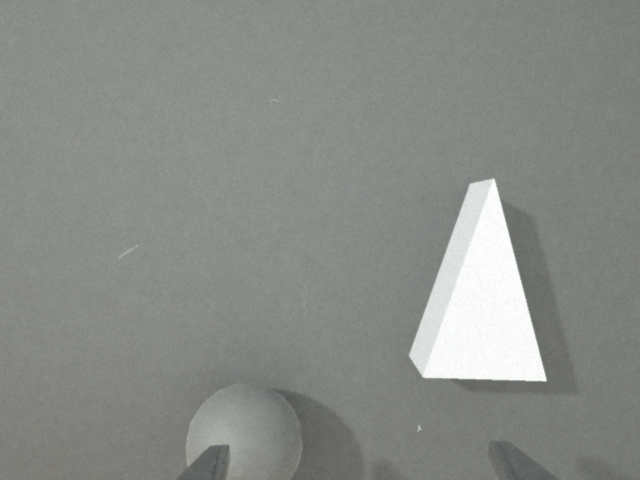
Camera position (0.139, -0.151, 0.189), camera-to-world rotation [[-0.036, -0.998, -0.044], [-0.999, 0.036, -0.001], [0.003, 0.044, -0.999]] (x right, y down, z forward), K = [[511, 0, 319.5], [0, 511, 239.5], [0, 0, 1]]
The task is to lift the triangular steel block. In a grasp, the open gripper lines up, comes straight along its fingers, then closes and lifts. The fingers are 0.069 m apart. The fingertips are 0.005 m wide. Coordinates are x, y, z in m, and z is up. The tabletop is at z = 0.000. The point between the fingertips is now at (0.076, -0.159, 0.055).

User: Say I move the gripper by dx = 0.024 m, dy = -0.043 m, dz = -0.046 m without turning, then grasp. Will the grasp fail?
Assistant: No.

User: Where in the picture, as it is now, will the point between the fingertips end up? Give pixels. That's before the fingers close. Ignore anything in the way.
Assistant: (468, 321)

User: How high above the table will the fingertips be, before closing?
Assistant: 0.009 m

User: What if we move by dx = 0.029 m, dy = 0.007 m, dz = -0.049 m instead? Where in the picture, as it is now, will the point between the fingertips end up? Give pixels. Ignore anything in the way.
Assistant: (327, 309)
